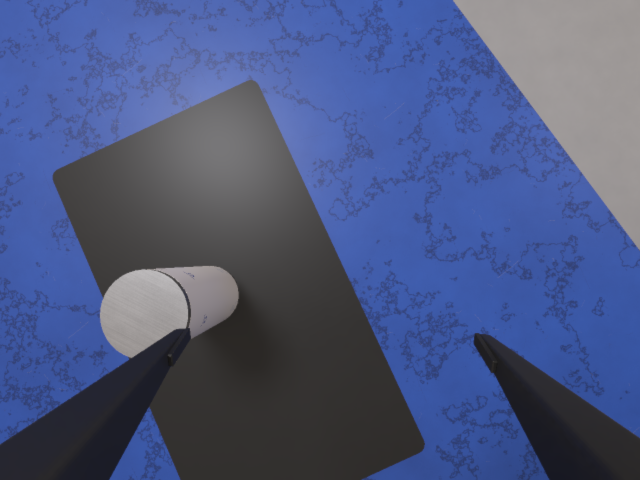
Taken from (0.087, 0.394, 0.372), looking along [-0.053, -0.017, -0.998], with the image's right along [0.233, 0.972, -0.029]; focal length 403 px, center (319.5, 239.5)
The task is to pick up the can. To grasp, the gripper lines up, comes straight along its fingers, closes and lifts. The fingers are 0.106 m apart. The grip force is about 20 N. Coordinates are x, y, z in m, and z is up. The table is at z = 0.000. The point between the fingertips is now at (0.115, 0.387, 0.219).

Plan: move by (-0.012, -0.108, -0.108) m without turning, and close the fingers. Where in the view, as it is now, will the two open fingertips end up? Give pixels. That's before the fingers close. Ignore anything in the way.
(84, 322) and (246, 325)

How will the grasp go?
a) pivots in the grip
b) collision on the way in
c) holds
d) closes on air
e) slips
c
